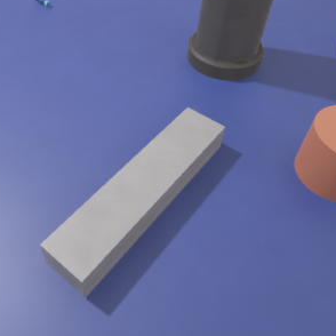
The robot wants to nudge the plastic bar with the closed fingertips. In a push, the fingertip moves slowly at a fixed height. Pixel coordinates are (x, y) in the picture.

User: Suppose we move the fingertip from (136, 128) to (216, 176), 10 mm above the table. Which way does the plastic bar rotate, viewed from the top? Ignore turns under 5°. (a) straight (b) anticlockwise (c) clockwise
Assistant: c
